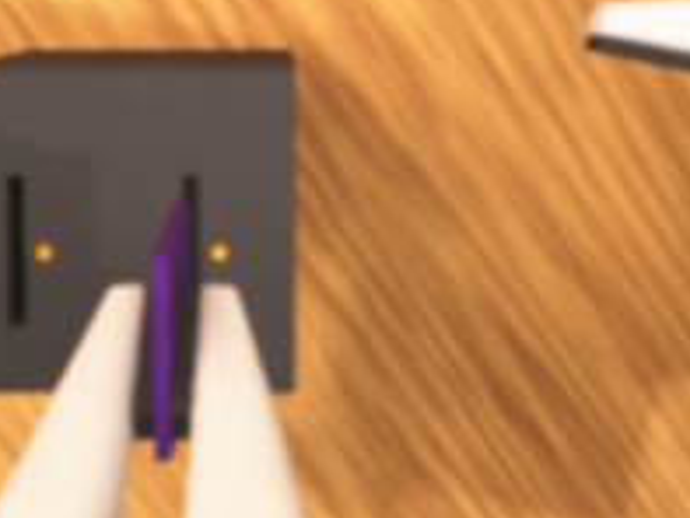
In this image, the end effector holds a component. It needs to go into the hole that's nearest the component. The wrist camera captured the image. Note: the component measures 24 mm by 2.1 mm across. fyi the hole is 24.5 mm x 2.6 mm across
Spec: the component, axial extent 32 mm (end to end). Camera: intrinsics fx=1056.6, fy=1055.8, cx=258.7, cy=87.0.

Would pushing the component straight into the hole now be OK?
Yes. It's lined up and straight, so push it straight in.
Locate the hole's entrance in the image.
[191, 252]
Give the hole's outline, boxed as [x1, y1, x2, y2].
[182, 177, 199, 326]
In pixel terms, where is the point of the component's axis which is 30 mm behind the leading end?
[163, 354]
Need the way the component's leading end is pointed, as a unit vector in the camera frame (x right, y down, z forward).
[0.00, -0.09, 1.00]
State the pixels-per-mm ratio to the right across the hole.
6.2
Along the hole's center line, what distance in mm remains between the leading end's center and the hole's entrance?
Can't tell exactly from nearly end-on: probably 11 to 29 mm. A side view would help.
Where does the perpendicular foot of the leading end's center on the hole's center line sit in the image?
[183, 283]
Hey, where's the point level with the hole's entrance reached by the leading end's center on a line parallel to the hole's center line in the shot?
[190, 252]
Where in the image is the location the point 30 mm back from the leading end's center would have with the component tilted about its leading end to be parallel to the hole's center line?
[163, 354]
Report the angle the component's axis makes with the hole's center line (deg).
0 degrees
